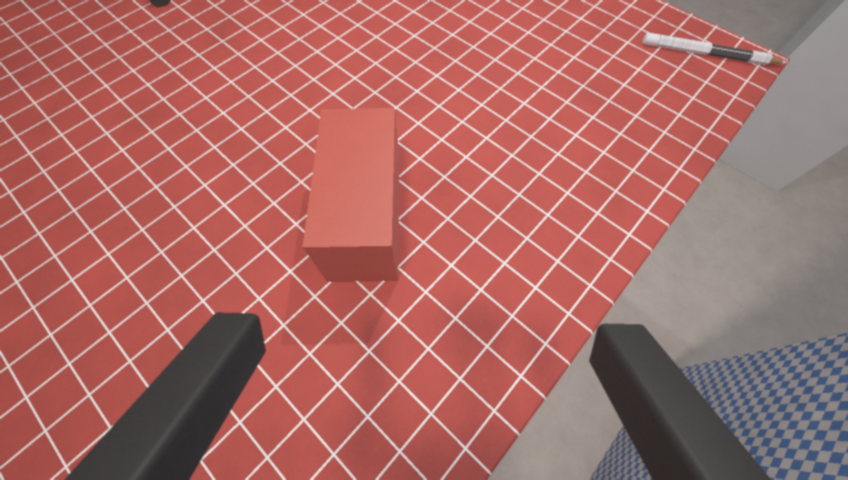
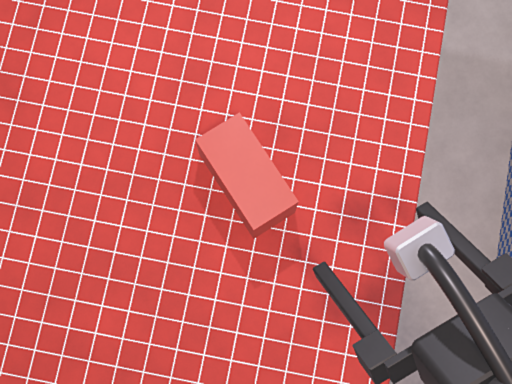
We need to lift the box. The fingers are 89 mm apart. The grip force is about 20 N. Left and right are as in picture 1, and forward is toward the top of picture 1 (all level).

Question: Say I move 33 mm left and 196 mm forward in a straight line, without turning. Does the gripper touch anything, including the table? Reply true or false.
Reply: false
